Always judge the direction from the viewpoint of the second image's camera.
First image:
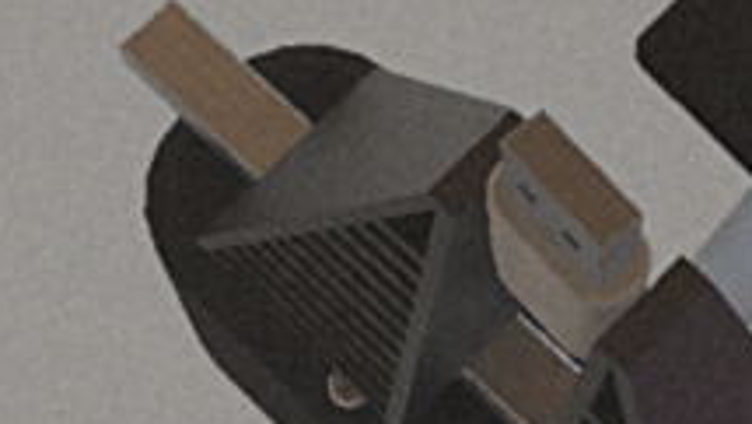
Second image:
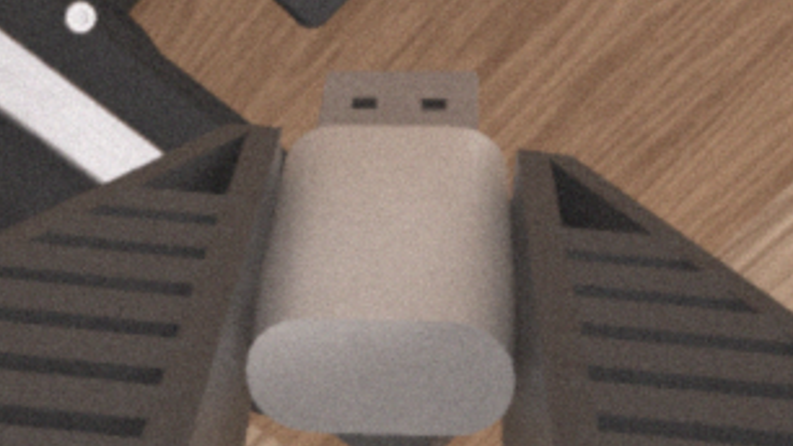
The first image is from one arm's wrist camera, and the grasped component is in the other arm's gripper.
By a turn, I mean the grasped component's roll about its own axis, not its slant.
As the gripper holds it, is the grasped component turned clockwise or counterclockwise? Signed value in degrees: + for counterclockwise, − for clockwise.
5

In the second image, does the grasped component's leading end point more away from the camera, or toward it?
Away
